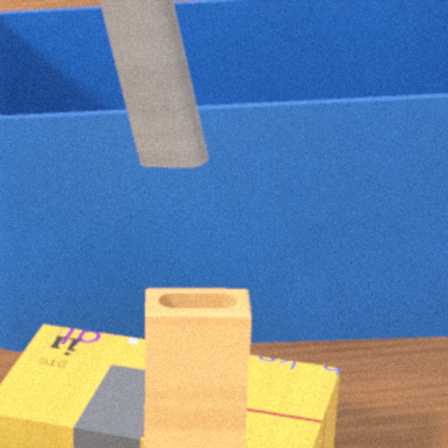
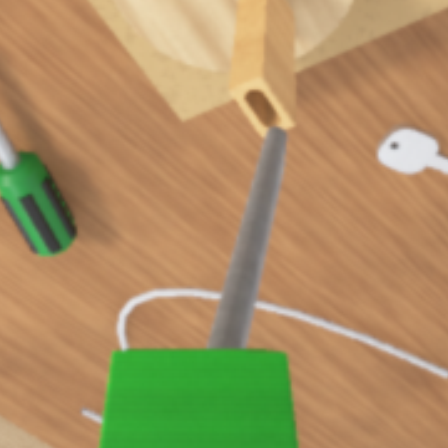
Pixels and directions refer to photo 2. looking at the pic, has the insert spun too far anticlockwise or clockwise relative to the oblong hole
clockwise

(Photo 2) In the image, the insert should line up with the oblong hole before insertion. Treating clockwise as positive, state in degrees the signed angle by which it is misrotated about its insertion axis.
+33°

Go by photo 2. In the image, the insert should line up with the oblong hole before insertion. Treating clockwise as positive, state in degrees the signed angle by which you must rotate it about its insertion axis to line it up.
-33°

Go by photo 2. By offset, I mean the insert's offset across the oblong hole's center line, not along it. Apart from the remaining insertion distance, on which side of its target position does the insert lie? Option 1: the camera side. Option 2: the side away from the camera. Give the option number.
1

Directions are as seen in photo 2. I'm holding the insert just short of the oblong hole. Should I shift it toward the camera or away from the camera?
I should shift it away from the camera.

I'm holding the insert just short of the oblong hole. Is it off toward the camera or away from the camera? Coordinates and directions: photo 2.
It's off toward the camera.

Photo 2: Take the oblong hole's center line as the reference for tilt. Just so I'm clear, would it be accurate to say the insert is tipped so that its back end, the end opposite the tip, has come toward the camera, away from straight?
Yes

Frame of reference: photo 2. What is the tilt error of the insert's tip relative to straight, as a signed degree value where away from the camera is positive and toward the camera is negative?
+11°

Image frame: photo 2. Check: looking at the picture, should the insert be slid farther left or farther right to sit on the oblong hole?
Farther left

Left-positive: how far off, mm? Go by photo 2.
-2.6 mm

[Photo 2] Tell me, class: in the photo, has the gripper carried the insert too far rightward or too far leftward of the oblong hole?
It has carried it too far rightward.

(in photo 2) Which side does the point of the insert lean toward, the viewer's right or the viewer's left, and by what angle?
The viewer's right, 7°

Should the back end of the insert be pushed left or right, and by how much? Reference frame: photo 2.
Right, 7°

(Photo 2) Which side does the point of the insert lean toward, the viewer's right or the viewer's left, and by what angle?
The viewer's right, 7°
